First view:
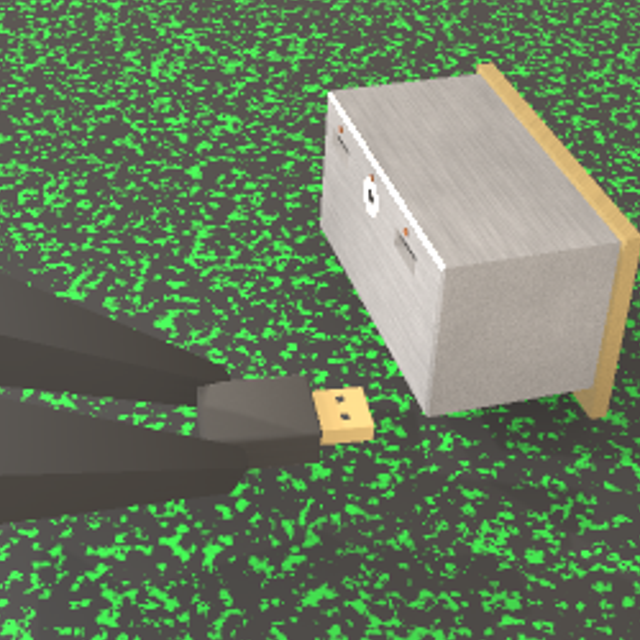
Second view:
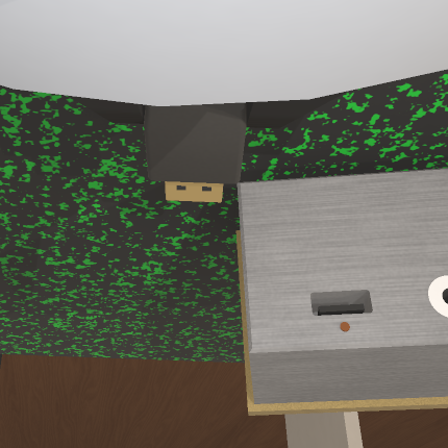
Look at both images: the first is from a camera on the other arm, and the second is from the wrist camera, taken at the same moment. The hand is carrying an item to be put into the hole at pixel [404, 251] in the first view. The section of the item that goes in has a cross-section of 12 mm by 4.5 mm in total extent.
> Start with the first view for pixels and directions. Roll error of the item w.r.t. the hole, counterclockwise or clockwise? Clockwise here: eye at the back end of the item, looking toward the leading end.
Clockwise
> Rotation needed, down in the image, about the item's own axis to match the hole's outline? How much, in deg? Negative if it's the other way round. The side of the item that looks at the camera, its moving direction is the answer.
-4
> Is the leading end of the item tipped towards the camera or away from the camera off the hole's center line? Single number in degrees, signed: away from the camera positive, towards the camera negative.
-4
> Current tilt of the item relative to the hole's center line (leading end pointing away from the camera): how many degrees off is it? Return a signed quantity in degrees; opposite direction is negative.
-4
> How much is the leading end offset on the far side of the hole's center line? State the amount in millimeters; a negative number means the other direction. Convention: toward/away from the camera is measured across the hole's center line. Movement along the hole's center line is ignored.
-10
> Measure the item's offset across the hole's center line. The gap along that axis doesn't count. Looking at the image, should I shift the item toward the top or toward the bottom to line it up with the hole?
Shift it toward the top of the image.
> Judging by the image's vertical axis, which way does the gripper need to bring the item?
Up
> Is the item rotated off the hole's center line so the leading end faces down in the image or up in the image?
Down
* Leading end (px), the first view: (367,413)
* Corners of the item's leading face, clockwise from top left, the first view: (362,386), (374,425), (372,440), (360,401)
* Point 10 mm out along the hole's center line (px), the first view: (363,257)
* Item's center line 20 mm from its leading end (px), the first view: (276,421)
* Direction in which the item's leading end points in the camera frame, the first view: [0.98, -0.06, 0.18]
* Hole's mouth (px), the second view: (341,302)
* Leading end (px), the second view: (194,192)
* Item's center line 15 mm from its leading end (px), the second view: (194,154)
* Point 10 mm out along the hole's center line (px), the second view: (344,284)
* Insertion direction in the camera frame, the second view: [0.12, 0.58, 0.81]
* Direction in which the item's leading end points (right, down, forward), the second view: [0.01, 0.58, 0.82]
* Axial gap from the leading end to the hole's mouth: 18 mm
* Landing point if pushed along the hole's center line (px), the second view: (201,231)
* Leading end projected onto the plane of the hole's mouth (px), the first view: (445,399)
